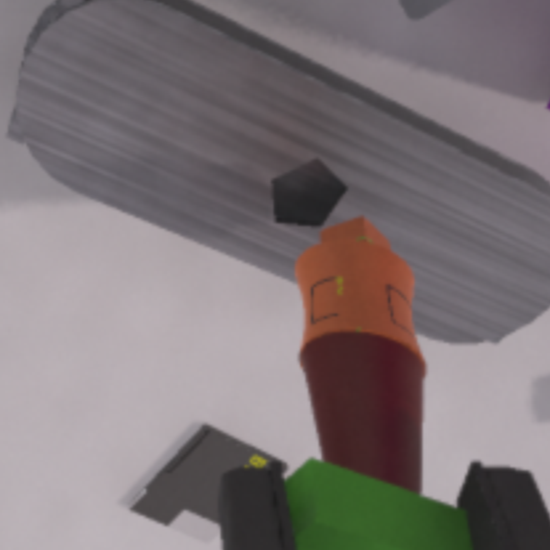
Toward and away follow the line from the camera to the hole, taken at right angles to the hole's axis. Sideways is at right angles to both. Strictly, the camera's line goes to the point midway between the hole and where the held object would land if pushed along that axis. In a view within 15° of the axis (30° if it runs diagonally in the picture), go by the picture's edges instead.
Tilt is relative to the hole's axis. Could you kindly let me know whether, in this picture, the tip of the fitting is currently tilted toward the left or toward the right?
The tip is tilted toward the right.

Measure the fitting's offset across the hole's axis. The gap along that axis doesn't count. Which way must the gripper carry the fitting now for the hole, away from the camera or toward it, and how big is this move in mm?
Toward the camera, 4 mm.

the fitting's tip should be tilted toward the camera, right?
no

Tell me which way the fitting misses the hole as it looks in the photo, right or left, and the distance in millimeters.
Right, 5 millimeters

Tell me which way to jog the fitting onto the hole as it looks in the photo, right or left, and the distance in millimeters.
Left, 5 millimeters

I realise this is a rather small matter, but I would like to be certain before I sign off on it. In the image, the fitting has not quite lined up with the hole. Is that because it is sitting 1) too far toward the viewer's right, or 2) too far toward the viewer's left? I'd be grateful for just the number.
1
